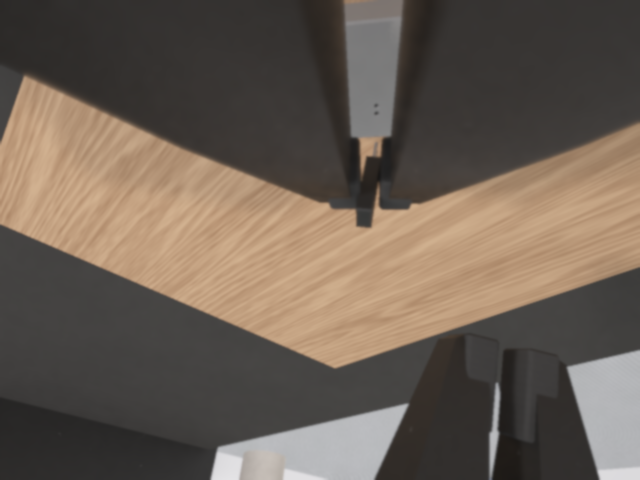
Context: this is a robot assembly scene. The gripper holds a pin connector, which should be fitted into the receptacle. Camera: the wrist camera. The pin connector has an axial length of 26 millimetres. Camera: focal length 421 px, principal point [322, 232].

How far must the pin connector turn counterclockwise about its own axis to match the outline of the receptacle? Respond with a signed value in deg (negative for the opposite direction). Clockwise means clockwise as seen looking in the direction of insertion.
3.6
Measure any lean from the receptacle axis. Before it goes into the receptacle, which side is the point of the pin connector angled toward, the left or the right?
It's angled toward the right.
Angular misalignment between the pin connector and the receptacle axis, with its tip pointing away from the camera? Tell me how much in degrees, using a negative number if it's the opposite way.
1.7
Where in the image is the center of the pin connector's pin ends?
[376, 147]
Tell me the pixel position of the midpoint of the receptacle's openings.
[376, 109]
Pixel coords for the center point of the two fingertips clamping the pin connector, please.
[369, 189]
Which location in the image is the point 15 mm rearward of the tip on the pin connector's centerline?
[369, 186]
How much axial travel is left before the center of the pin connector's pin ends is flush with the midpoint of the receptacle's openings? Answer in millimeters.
16.5 mm
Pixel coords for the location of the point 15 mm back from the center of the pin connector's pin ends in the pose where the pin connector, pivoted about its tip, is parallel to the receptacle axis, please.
[376, 188]
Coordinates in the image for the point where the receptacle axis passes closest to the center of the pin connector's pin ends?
[376, 147]
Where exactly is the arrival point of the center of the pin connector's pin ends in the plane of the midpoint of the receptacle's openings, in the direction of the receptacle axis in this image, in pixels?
[376, 109]
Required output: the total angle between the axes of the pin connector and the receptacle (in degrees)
6.4
